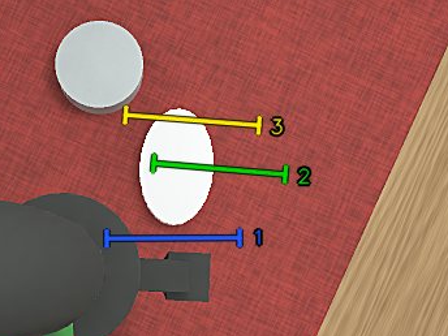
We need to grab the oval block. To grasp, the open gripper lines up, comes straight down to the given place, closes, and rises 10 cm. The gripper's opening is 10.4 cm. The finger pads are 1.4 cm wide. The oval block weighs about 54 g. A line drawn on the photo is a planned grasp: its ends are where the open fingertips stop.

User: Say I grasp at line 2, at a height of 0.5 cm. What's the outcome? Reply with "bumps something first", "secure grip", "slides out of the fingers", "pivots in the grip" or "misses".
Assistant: bumps something first
